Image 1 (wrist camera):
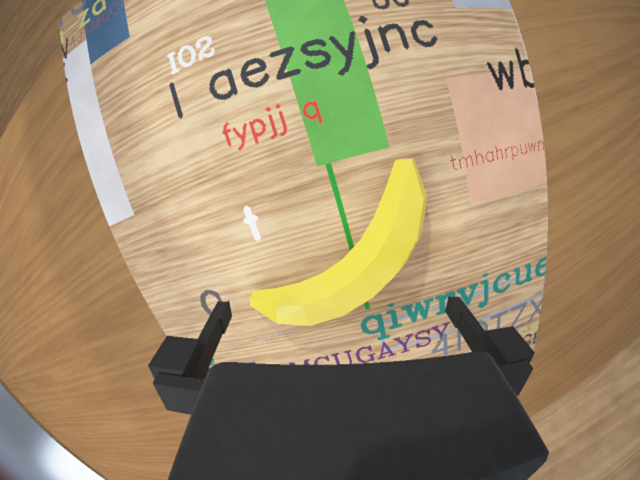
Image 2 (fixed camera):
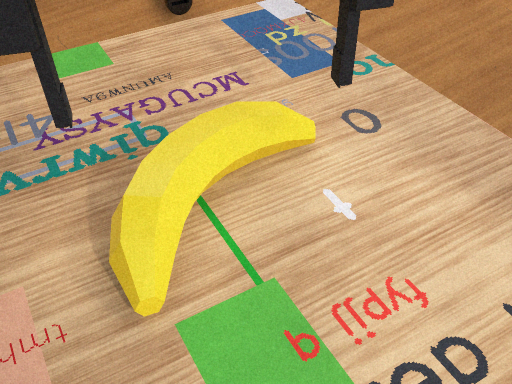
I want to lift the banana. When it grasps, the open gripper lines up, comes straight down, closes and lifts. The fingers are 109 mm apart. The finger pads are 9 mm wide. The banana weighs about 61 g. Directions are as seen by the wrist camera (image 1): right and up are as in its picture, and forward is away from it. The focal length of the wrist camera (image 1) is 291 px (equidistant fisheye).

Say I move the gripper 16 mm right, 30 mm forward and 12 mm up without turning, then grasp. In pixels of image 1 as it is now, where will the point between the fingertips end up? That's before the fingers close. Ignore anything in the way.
(366, 275)

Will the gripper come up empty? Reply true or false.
false

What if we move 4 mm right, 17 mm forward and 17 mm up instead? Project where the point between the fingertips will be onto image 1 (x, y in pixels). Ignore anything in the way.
(347, 269)

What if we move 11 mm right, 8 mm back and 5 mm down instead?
(367, 322)
